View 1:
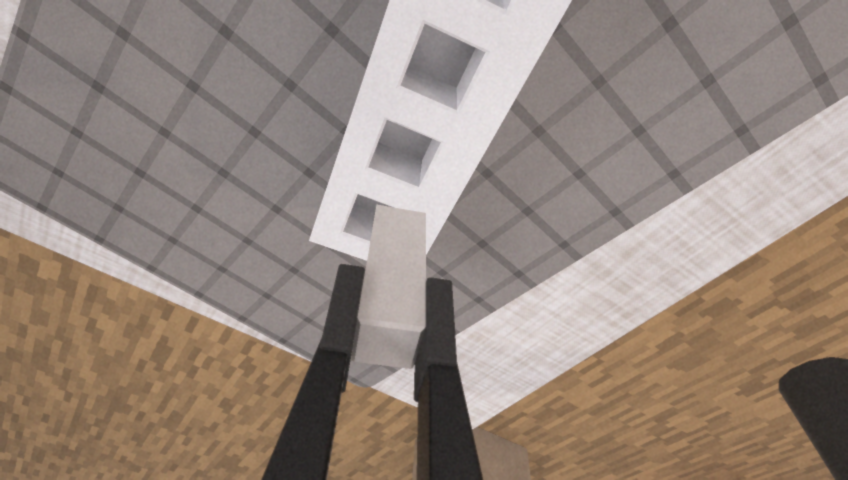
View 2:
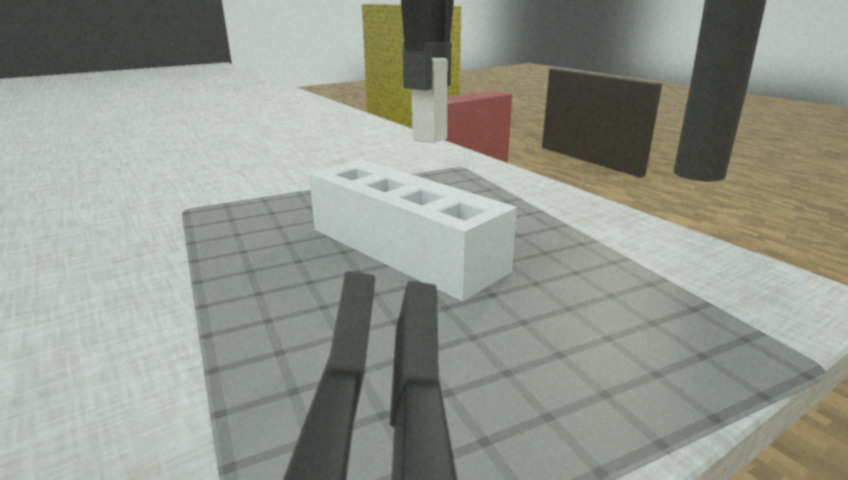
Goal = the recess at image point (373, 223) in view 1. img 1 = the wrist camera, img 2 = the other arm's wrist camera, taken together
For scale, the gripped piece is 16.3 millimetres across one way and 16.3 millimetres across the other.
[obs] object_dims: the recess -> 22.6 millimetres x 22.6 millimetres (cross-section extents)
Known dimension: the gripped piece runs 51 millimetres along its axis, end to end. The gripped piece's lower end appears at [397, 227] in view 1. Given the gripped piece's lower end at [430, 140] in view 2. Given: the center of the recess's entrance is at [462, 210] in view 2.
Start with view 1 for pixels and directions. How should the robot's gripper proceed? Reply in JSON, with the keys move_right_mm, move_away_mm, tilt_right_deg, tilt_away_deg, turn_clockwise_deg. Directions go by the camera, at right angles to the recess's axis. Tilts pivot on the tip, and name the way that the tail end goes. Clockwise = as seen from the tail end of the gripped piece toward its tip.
{"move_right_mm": -9.2, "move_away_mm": 31.2, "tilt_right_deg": -2, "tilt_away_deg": 2, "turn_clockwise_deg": 12}
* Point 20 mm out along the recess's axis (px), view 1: [366, 252]
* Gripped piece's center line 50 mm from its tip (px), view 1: [386, 344]
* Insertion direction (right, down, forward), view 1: [0.06, -0.62, 0.78]
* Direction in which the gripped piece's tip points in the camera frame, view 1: [0.01, -0.60, 0.80]
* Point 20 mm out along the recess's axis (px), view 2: [463, 180]
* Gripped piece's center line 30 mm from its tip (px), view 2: [429, 93]
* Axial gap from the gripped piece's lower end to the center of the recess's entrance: 39.5 mm
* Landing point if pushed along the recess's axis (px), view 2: [430, 196]
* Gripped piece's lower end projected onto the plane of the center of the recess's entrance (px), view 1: [407, 168]
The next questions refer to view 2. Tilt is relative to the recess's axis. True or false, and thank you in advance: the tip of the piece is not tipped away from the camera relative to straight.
True
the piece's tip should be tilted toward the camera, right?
no
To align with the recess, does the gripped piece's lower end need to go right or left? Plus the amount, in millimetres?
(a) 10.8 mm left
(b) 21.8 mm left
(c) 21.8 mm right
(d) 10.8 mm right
c
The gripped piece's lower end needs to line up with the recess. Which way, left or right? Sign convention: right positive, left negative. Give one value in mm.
21.8
